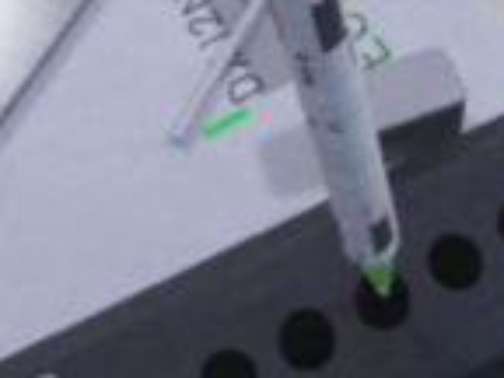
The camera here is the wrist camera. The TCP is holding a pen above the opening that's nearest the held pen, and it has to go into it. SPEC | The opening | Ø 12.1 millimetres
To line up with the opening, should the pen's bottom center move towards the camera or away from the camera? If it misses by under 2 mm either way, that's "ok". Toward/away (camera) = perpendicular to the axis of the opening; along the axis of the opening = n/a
ok
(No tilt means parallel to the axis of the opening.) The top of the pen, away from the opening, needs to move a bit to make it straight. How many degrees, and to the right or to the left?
7° to the right
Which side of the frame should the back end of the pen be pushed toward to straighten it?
Right
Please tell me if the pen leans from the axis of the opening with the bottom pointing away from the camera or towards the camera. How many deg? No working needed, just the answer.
Towards, 6 deg
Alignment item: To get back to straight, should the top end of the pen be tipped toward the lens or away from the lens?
The top end should be tipped 6° toward the lens.
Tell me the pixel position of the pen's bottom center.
(385, 293)
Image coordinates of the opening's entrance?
(382, 299)
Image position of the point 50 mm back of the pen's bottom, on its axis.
(351, 167)
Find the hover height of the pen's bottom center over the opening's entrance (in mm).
3.1 mm
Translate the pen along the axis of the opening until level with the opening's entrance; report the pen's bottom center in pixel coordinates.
(385, 298)
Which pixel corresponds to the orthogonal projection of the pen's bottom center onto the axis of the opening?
(382, 294)
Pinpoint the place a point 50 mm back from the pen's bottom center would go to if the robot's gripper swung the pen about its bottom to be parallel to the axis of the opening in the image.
(387, 196)
